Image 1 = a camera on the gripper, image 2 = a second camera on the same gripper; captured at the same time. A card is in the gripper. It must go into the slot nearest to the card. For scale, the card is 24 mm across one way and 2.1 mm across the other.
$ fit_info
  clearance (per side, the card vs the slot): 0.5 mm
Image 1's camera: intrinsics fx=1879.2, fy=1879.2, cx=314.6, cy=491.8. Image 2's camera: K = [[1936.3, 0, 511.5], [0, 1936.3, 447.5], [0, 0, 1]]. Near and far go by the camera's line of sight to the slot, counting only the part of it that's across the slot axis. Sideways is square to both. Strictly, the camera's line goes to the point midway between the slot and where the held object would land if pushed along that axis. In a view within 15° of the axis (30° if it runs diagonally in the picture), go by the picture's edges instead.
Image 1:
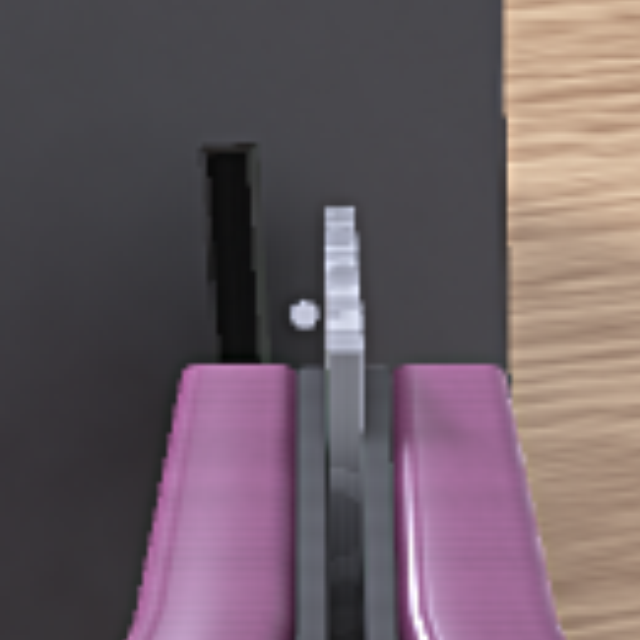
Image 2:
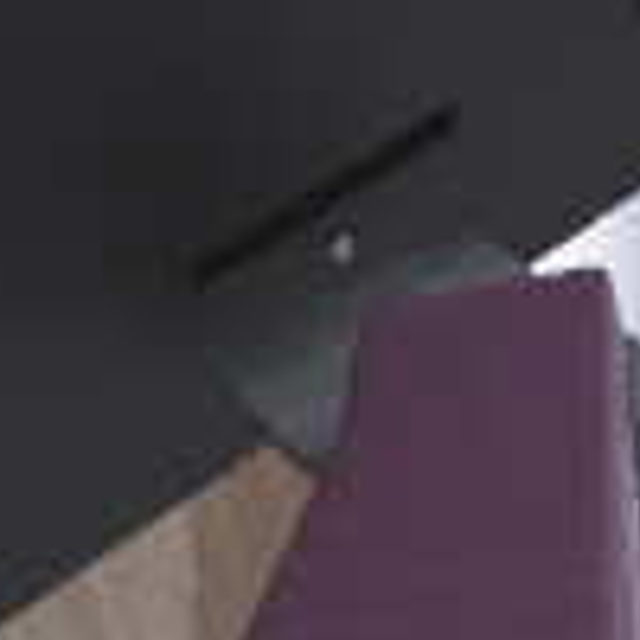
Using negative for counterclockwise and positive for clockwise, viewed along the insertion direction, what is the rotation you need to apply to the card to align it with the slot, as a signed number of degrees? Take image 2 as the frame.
-1.5°

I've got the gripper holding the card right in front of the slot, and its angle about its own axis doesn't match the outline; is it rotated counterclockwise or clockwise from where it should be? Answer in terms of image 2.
It's rotated 1.5° clockwise from where it should be.
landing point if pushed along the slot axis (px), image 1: (322, 352)
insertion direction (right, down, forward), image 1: [-0.31, -0.25, 0.92]
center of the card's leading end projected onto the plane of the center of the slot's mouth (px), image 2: (311, 279)
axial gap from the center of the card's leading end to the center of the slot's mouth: 3.7 mm
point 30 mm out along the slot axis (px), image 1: (372, 402)
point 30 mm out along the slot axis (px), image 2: (601, 416)

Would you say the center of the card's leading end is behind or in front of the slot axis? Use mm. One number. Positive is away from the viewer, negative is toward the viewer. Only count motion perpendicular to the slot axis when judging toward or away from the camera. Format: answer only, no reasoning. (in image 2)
+4.3
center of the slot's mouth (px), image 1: (239, 321)
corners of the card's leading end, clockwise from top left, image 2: (200, 360), (466, 228), (472, 250), (209, 383)
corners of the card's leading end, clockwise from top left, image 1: (324, 205), (353, 205), (351, 507), (323, 507)
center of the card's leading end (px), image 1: (338, 361)
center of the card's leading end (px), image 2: (340, 303)
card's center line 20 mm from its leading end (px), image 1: (341, 463)
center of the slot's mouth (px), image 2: (332, 200)

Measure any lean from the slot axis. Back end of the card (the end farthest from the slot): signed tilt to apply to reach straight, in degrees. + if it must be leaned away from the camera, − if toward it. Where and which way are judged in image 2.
19.6°
